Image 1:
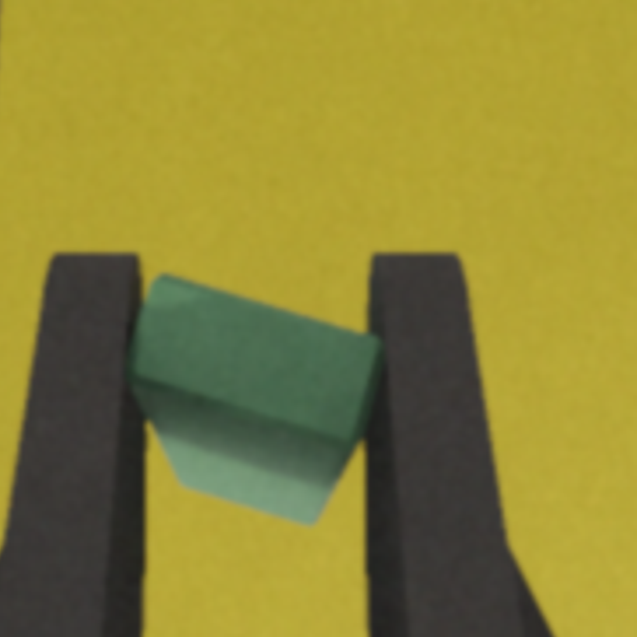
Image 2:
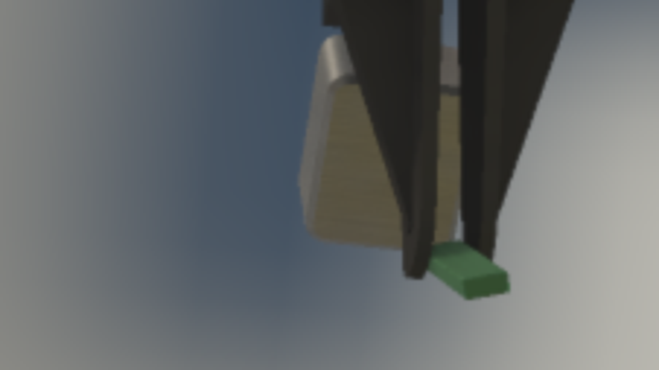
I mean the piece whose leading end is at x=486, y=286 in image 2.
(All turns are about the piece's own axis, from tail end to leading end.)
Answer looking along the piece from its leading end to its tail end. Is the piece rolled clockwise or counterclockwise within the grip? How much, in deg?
counterclockwise, 17 deg
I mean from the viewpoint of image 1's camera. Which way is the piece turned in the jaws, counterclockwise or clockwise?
clockwise
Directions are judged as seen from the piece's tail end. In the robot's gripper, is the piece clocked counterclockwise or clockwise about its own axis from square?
clockwise
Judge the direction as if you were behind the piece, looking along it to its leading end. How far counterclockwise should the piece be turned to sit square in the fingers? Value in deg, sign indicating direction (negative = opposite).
+17
